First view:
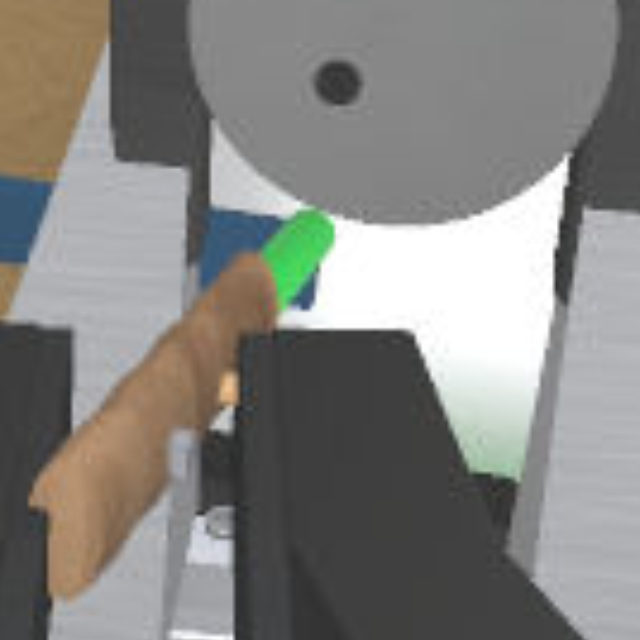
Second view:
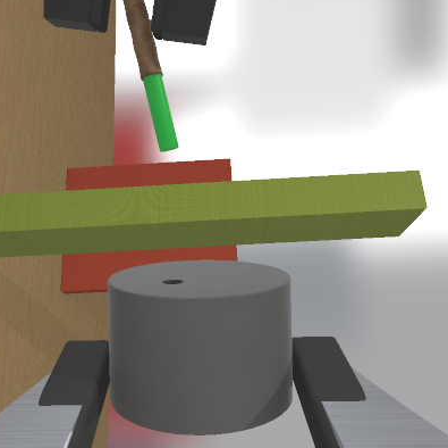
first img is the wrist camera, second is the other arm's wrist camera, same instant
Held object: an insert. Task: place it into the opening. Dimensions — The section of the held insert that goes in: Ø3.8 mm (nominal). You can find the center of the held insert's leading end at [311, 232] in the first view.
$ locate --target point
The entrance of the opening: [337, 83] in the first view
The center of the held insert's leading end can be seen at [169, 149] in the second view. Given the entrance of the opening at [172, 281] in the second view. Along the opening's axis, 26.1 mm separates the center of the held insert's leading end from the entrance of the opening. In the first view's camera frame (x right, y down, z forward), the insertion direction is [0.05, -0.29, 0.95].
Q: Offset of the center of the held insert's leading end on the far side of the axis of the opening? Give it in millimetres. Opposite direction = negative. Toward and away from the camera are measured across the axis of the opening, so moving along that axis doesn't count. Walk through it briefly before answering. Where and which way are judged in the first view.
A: The first view: tip at [311, 232], opening at [337, 83]
The second view: tip at [169, 149], opening at [172, 281]
Let g be the gap along the axis, d the offset away from the first view's camera, and s the offset to the right in the first view
s ≈ 0.2 mm
In the first view it looks 11.0 mm out along the axis: 0.36 g + 0.93 d = 11.0
In the second view it looks 25.1 mm out along the axis: 0.98 g - 0.21 d - 0.03 s = 25.1
Solving: g = 26.0 mm, d = 1.8 mm
Answer: 1.8

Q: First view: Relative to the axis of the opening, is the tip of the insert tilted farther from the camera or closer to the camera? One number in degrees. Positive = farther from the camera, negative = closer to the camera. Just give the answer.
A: 3

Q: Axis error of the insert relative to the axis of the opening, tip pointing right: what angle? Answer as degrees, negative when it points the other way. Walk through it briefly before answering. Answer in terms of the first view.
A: Tip at [311, 232]
30 mm back along its center line: [155, 421]
If it were straight, that would be at [266, 472]
The difference has a component of 119.2 px left
At about 18.05 px/mm, that's 119.2 / 18.05 = 6.6 mm
Its back end leans asin(6.6 / 30) = 13° that way, so its tip points right
Answer: 13
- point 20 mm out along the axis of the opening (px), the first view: [319, 176]
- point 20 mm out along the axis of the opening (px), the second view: [170, 180]
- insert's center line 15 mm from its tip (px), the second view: [151, 75]
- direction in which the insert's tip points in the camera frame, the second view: [0.24, 0.97, -0.05]
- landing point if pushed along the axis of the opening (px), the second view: [172, 283]
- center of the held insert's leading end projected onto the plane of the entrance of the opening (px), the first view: [335, 101]

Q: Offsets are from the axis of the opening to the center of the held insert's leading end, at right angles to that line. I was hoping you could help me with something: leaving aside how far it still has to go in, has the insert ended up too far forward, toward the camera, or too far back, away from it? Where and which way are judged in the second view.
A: forward

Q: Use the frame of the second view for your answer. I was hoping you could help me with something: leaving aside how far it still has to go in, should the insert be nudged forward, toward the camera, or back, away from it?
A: back
